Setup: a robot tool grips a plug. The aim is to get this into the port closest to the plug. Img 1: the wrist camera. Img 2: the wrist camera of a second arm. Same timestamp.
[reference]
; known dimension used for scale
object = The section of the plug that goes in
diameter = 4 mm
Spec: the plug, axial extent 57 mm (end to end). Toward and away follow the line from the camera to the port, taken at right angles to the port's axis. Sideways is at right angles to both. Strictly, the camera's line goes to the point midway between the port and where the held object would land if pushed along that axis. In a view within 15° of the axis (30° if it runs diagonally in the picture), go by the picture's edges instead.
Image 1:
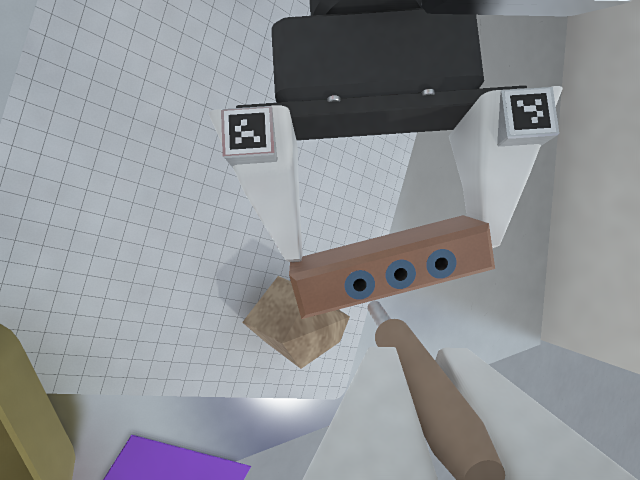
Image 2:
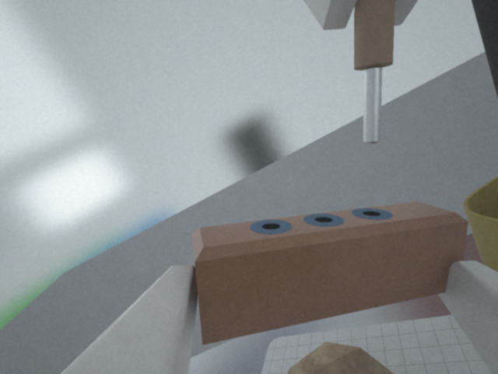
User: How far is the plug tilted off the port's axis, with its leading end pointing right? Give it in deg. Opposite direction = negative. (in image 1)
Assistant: -2
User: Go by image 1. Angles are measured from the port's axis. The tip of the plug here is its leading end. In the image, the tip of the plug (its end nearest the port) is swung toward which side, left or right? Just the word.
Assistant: left
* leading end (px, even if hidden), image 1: (373, 306)
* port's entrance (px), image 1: (359, 284)
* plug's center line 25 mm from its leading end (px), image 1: (402, 350)
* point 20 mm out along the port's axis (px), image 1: (371, 308)
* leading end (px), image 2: (371, 143)
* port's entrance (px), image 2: (371, 213)
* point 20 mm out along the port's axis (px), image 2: (375, 137)
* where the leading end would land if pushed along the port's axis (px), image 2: (368, 213)
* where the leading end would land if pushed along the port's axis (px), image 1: (362, 284)
